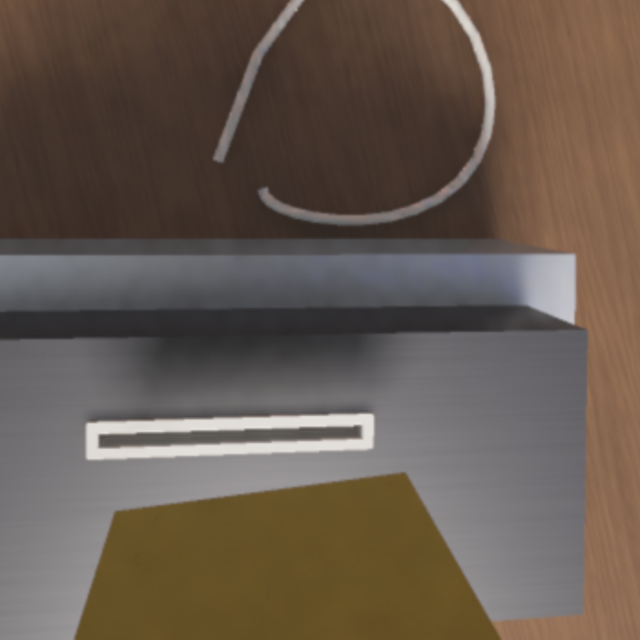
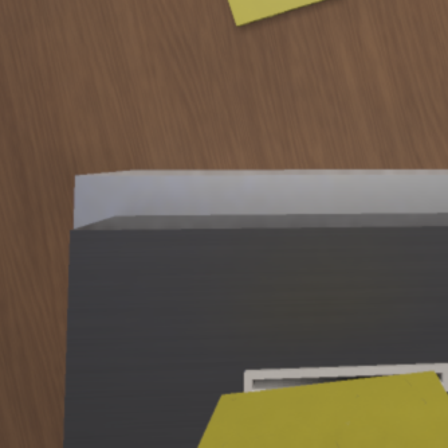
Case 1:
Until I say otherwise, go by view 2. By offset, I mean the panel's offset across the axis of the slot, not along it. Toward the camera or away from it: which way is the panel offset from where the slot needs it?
Toward
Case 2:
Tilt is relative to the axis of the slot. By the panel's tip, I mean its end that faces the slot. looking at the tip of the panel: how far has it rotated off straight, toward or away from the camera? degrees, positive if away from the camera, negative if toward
+2°
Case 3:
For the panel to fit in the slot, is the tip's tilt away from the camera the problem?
Yes
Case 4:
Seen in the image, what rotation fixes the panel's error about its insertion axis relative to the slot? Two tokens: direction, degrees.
clockwise 5
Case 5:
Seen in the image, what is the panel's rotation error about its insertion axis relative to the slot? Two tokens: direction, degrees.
anticlockwise 5
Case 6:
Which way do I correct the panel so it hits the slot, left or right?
right
